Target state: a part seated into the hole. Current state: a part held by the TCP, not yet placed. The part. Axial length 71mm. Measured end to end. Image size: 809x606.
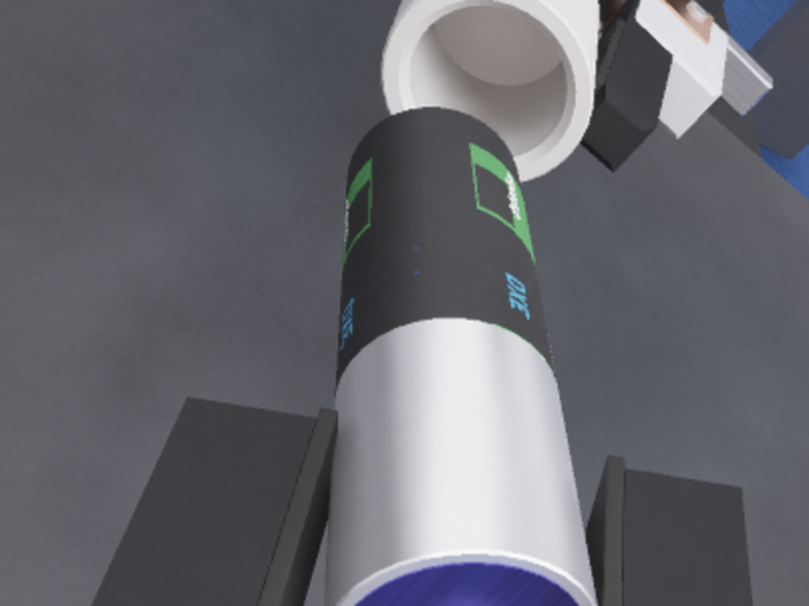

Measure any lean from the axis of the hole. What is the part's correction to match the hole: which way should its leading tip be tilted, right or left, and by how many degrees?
Right, 9 degrees
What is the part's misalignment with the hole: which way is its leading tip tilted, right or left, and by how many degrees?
Left, 9 degrees
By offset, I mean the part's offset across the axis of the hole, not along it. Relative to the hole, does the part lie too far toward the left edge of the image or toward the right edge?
It lies too far toward the left edge.
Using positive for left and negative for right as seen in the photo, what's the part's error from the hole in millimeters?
+3.6 mm
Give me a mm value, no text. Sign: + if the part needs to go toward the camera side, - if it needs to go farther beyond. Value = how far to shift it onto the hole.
3.9
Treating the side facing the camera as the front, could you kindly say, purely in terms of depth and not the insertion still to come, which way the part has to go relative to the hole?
Toward the front
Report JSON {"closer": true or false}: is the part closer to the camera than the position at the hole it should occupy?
{"closer": false}
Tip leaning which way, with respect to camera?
Away from the camera.
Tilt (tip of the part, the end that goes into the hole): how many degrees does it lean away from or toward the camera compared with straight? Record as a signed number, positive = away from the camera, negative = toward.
4°
